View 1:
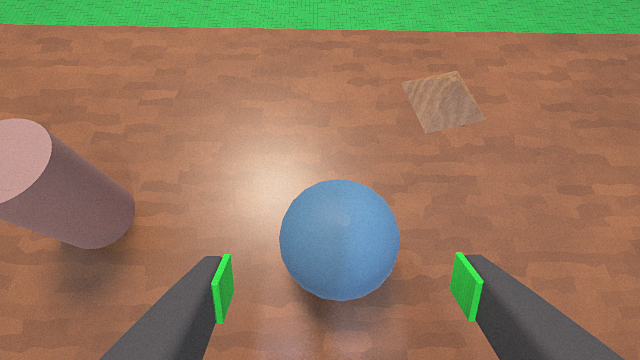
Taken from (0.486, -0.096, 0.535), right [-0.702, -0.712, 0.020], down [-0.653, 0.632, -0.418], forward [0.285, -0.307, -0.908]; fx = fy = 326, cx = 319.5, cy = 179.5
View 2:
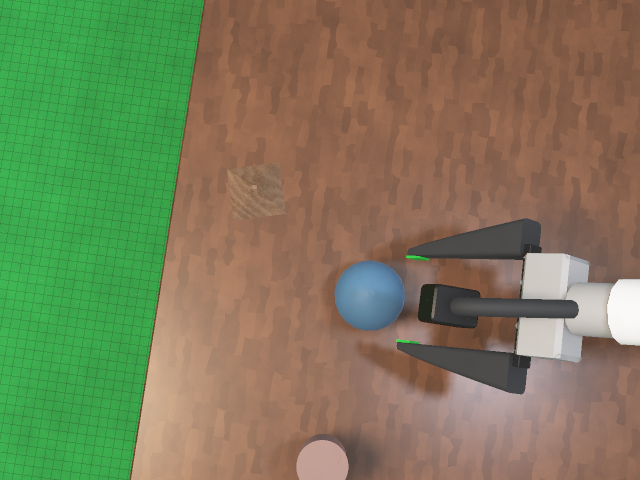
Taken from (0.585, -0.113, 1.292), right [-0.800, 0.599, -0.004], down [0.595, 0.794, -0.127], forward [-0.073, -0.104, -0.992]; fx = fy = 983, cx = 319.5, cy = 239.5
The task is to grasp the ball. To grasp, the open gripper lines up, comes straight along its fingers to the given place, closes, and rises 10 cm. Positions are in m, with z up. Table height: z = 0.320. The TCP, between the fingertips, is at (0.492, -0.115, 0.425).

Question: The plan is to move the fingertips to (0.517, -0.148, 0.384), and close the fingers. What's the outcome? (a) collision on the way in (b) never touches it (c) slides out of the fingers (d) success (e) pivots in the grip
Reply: c

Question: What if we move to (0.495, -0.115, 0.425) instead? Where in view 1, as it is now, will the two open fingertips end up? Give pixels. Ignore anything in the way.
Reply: (226, 264) and (443, 263)

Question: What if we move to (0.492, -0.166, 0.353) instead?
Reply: (330, 229) and (454, 228)
